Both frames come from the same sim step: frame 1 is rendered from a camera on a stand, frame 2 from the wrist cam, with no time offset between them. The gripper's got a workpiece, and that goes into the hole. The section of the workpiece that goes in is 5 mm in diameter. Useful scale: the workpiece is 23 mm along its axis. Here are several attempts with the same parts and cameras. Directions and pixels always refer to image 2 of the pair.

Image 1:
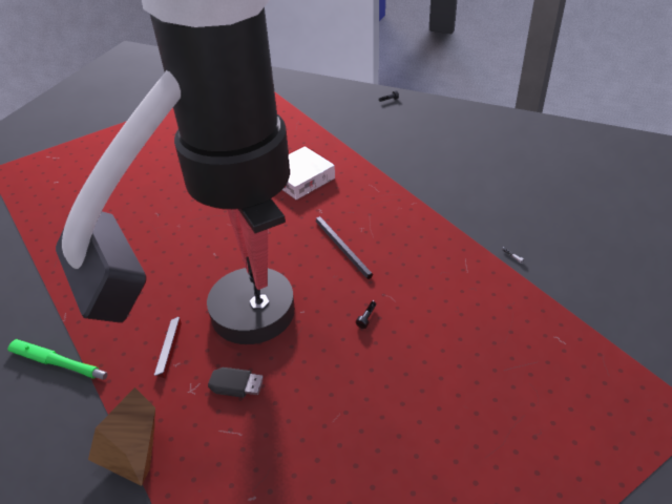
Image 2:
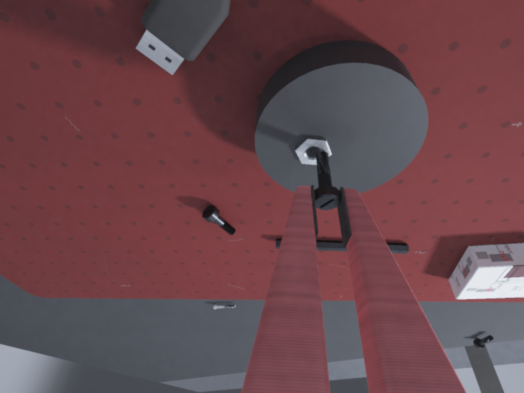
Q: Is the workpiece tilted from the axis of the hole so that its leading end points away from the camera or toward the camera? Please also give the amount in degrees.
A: toward, 4 degrees
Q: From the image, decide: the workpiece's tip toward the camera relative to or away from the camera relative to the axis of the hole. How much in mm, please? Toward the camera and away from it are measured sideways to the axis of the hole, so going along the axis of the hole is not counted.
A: away, 1 mm
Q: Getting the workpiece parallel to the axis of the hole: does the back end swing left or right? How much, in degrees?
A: right, 1 degree
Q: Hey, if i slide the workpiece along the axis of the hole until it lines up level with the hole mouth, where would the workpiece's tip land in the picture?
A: [322, 154]
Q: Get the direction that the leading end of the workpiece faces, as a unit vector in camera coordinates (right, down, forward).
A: [0.04, -0.80, 0.59]

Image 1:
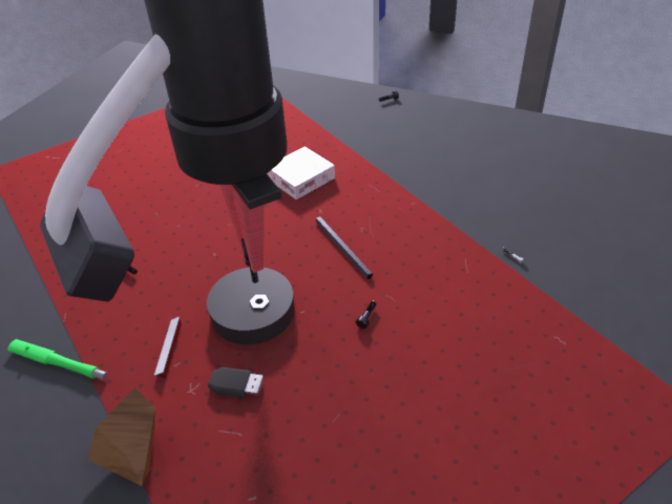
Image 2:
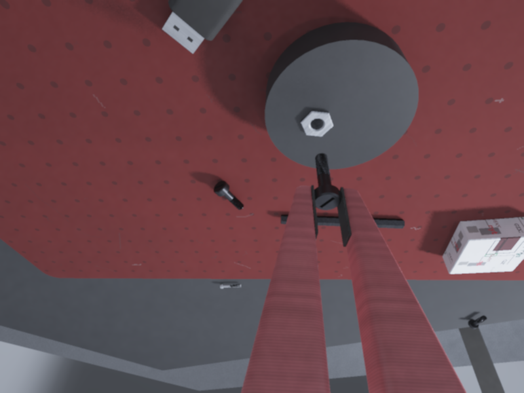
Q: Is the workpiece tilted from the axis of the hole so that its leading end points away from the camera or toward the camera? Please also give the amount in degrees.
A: 0 degrees
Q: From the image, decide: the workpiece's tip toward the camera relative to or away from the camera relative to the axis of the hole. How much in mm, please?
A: 0 mm
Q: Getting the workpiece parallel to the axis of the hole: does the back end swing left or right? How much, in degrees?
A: 0 degrees
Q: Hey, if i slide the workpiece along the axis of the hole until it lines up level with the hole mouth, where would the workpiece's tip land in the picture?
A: [317, 124]
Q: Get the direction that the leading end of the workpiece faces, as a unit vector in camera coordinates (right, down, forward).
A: [0.04, -0.76, 0.65]

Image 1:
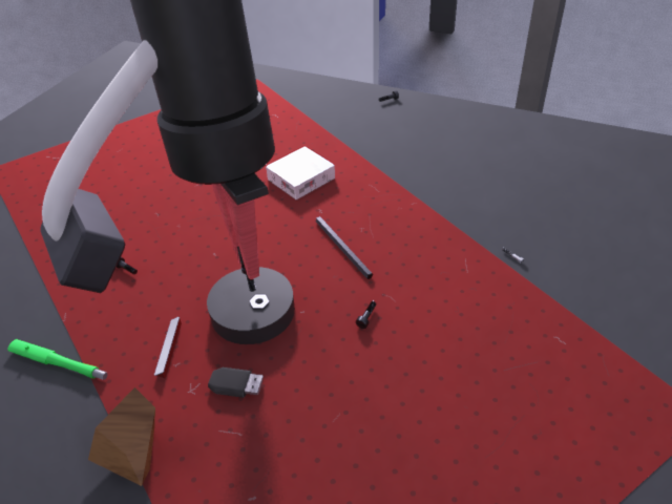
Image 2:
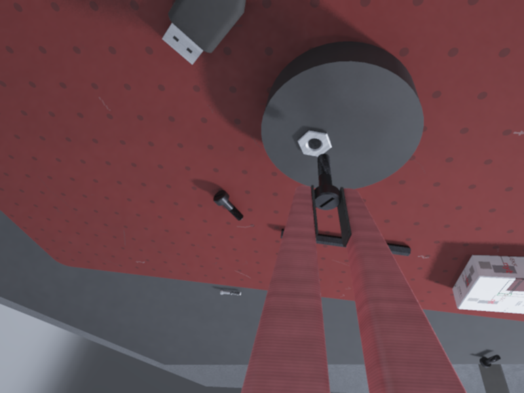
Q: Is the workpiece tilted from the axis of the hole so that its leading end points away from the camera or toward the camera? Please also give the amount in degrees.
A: 0 degrees
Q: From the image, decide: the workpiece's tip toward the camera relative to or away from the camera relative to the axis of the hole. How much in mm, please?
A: toward, 2 mm
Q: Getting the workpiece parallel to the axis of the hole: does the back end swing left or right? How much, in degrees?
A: left, 4 degrees
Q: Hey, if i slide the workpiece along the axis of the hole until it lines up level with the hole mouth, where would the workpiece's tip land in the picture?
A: [324, 141]
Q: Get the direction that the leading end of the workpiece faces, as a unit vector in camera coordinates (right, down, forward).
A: [0.08, -0.75, 0.66]
